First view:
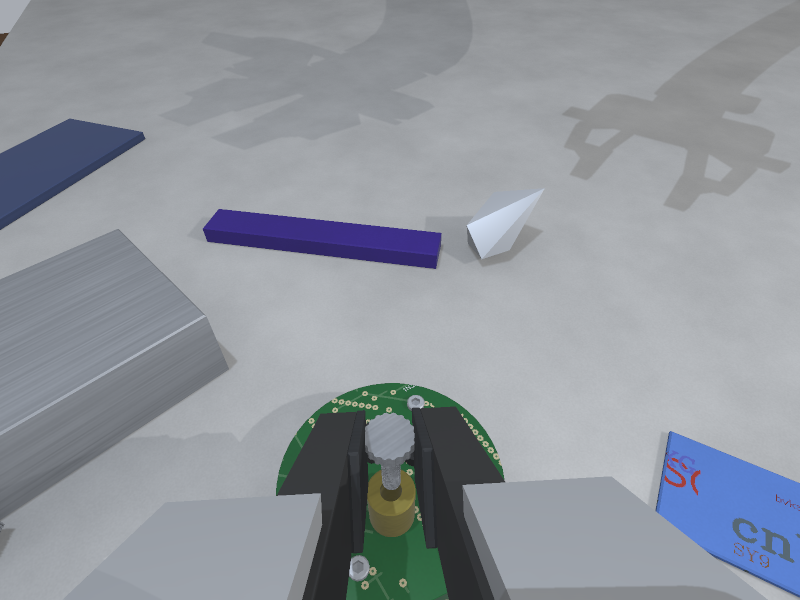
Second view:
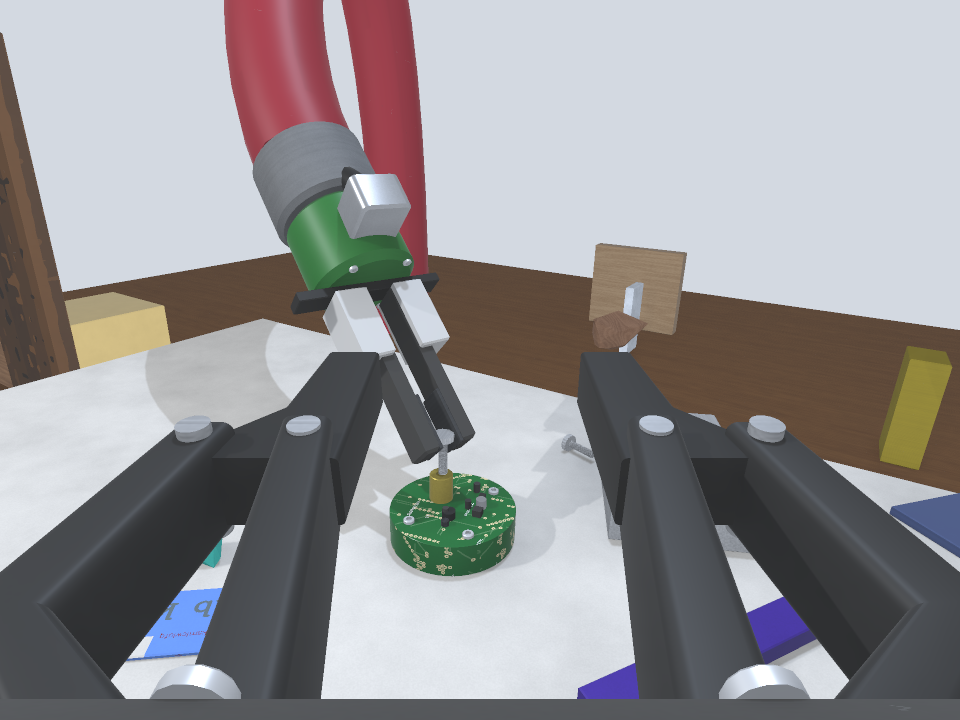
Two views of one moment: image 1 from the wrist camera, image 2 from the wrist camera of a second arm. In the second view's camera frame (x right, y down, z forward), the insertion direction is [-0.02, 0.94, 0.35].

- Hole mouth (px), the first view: (390, 490)
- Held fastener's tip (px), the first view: (391, 481)
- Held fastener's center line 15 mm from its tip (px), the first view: (390, 453)
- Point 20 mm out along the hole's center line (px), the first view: (389, 453)
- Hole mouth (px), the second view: (441, 473)
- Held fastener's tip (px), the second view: (442, 472)
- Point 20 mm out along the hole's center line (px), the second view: (441, 441)
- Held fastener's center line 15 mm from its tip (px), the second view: (442, 448)
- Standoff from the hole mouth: 1.4 mm
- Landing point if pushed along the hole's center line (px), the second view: (442, 475)
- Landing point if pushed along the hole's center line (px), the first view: (391, 483)
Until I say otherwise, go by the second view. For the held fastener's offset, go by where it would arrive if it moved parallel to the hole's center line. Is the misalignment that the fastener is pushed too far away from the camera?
No
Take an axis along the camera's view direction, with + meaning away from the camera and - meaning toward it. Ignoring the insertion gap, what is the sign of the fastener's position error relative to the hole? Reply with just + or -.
-
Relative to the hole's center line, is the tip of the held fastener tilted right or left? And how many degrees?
0 deg
